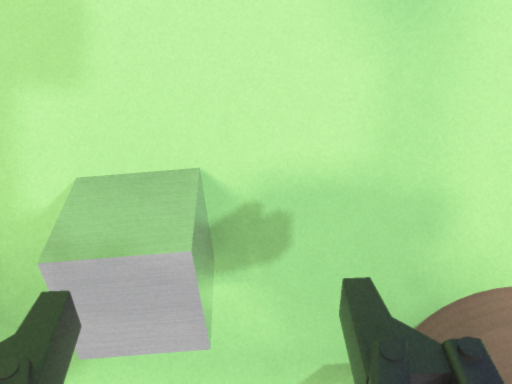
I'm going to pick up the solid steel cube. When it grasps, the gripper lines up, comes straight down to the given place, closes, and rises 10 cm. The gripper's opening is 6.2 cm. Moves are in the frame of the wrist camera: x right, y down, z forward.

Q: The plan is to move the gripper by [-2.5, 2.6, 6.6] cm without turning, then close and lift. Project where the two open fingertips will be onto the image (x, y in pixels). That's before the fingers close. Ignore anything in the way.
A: [72, 336] and [241, 328]

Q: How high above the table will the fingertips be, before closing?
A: 2.1 cm

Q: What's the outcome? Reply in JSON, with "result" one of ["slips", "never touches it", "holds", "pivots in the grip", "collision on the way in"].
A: {"result": "never touches it"}

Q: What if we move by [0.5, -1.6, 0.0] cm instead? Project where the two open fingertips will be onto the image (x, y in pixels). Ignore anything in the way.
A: [98, 239] and [362, 227]
